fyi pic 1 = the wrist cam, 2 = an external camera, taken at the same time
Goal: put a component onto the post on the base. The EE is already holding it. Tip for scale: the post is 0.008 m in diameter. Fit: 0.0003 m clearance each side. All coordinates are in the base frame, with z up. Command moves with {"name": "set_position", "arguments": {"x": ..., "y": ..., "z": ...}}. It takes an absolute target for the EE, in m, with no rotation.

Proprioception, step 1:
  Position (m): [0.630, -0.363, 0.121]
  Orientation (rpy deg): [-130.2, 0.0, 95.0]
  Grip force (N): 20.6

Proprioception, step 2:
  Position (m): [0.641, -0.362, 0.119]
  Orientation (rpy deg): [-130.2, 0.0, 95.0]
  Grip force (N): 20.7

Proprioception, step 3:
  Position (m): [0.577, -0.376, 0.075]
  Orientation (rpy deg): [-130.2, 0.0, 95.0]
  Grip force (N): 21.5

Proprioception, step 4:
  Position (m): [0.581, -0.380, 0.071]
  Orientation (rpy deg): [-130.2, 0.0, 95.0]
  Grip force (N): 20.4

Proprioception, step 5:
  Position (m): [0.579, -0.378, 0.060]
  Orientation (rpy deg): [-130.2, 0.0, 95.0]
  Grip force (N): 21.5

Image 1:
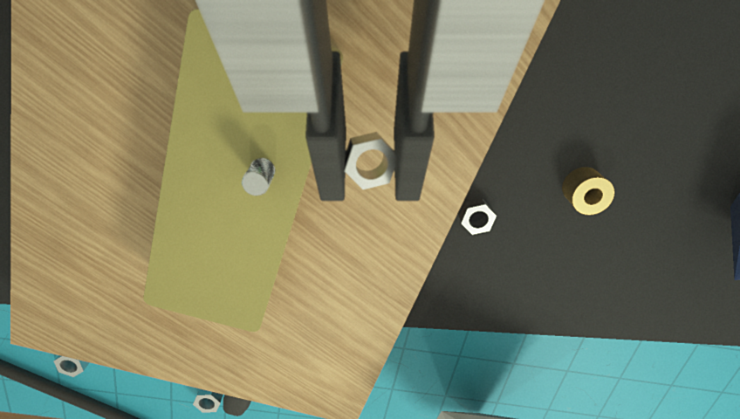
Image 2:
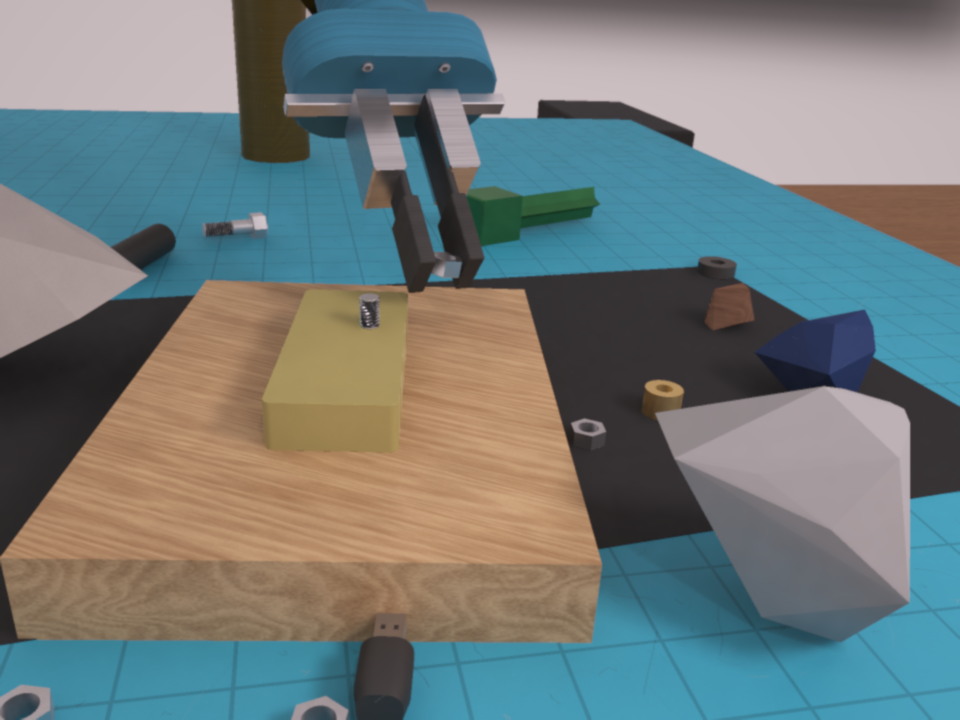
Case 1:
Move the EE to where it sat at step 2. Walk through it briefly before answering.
Now at [0.579, -0.378, 0.060]
Move by [0.062, 0.016, 0.059]
x: 0.579 + 0.062 = 0.641
y: -0.378 + 0.016 = -0.362
z: 0.060 + 0.059 = 0.119
=> {"name": "set_position", "arguments": {"x": 0.641, "y": -0.362, "z": 0.119}}

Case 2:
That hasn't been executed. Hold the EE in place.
{"name": "set_position", "arguments": {"x": 0.579, "y": -0.378, "z": 0.060}}
